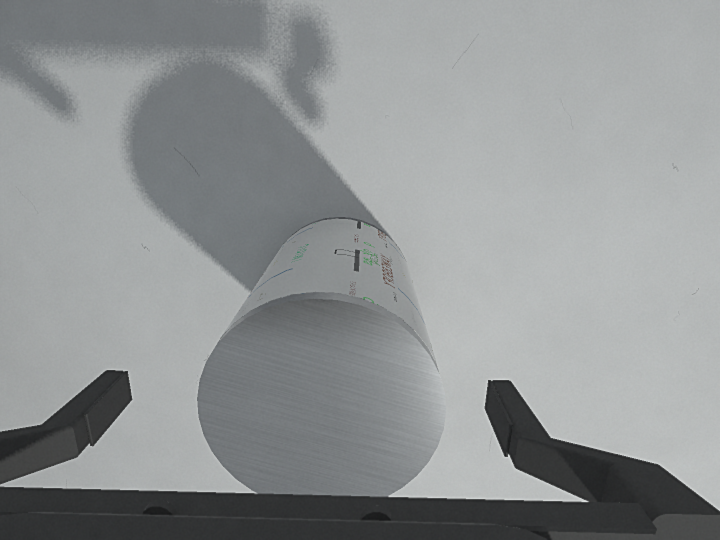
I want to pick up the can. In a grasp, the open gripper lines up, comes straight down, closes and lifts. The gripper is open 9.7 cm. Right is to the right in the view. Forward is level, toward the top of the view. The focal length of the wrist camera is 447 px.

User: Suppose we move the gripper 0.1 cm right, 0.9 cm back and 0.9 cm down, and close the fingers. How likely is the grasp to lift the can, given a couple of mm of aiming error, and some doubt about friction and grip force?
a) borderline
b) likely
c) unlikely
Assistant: a
